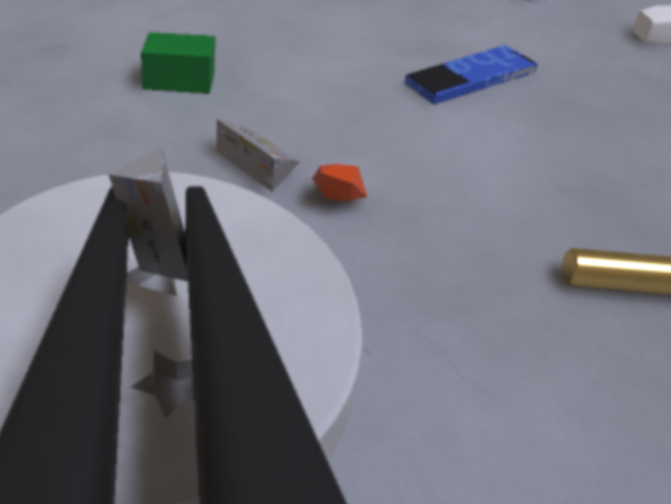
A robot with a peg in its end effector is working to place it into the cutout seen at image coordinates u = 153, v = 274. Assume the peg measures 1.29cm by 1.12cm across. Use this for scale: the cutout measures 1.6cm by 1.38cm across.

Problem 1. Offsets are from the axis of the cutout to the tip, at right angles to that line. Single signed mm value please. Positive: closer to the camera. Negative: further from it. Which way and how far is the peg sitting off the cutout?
11.0
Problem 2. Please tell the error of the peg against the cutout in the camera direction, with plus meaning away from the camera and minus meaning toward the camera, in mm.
-11.0 mm
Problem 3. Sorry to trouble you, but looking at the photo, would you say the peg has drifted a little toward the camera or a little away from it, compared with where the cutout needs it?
toward
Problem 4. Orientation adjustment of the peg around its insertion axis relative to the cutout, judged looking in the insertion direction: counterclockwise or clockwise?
counterclockwise
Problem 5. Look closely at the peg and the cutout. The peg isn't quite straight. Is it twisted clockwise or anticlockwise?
clockwise
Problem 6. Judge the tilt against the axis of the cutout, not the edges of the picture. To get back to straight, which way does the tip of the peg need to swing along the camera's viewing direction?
Away from the camera
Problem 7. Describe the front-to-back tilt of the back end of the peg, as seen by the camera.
Leaning away from the camera
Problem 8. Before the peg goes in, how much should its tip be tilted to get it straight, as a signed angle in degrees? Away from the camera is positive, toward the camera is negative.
+4°
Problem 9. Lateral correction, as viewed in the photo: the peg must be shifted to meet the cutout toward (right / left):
Left
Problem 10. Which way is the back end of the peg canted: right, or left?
It's canted left.
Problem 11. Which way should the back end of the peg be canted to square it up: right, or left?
It should be canted right.
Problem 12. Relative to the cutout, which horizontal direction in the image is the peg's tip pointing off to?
Right
